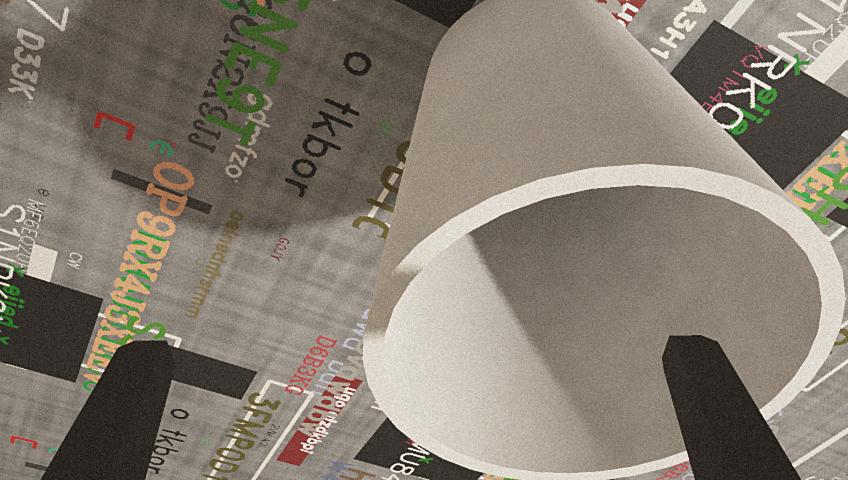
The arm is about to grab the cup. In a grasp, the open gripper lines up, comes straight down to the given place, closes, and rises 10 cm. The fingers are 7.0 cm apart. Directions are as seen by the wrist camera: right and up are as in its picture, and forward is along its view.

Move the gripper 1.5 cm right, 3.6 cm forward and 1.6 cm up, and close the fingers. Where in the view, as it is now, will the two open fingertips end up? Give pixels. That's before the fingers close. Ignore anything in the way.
(314, 239) and (679, 236)

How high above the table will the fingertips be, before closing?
6.7 cm

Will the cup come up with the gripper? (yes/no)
yes
